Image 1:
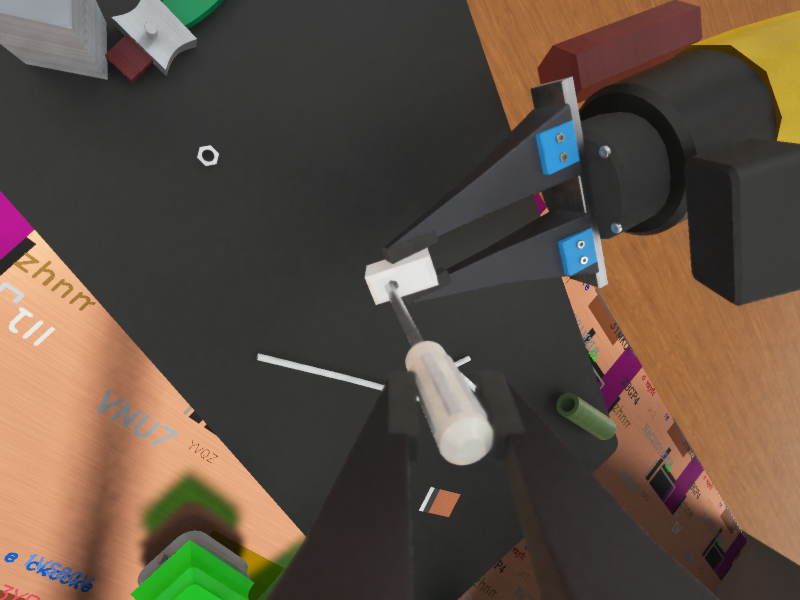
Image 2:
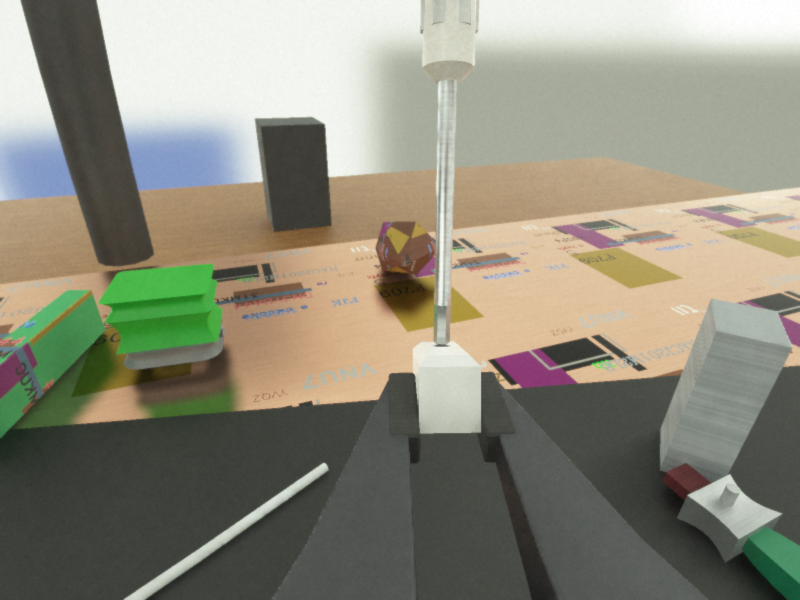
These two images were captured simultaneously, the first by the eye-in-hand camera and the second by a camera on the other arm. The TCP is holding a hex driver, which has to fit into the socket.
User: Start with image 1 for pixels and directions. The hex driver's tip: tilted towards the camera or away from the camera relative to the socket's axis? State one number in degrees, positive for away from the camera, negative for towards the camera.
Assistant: +4
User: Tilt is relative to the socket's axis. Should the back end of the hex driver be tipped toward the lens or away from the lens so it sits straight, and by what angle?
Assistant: Away from the lens, 4°
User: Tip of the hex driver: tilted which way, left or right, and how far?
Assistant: 10° to the left
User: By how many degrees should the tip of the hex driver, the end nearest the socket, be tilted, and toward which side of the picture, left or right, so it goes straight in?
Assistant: 10° to the right
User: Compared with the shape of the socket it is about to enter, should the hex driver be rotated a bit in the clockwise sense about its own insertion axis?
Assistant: No
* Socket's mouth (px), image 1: (392, 285)
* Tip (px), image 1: (389, 286)
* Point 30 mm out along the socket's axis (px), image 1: (392, 319)
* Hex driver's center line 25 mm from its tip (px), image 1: (400, 309)
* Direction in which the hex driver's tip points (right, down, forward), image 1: [-0.18, -0.34, 0.92]
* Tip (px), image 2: (441, 343)
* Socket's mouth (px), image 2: (441, 345)
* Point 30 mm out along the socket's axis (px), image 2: (440, 223)
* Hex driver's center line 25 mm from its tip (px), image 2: (443, 242)
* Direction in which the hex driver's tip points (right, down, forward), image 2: [0.00, 0.98, 0.22]
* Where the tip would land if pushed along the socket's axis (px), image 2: (441, 344)
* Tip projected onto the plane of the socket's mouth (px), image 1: (389, 286)
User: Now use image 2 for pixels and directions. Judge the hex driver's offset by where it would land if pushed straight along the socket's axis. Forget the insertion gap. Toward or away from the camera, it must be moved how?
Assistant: Toward the camera
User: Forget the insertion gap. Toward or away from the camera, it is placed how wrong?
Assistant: Too far away from the camera
